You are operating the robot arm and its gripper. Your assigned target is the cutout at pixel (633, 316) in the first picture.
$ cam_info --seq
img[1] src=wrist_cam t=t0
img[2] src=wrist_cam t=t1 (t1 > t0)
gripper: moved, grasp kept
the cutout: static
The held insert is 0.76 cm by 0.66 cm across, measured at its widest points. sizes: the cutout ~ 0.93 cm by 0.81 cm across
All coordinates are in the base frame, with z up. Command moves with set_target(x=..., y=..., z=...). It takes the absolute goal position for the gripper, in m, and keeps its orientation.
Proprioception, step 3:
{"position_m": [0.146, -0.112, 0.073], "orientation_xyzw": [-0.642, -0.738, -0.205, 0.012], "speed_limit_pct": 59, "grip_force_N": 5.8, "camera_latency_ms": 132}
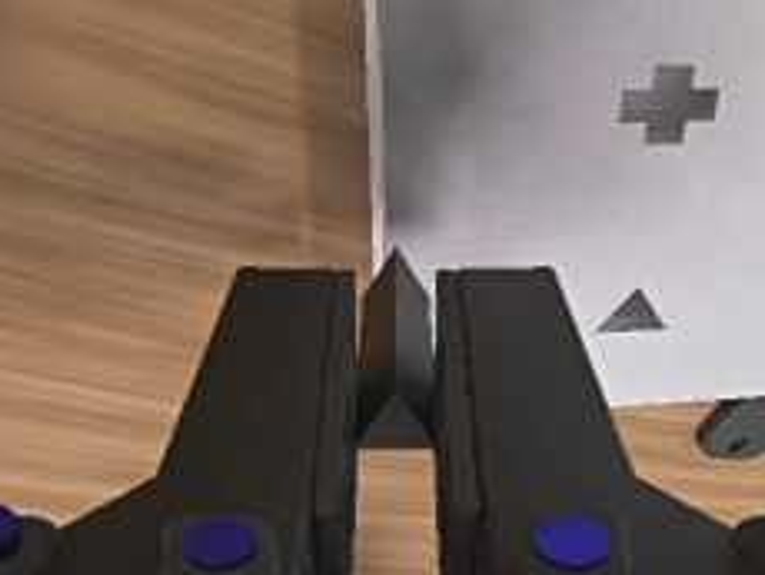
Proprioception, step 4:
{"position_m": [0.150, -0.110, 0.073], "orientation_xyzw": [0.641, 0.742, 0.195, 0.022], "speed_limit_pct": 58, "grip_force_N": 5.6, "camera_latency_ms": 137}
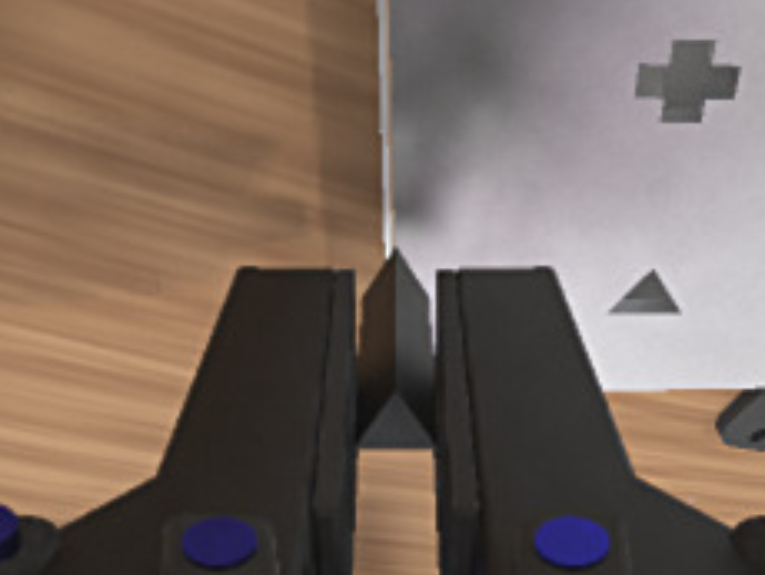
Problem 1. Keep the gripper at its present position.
set_target(x=0.150, y=-0.110, z=0.073)
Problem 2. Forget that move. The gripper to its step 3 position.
set_target(x=0.146, y=-0.112, z=0.073)
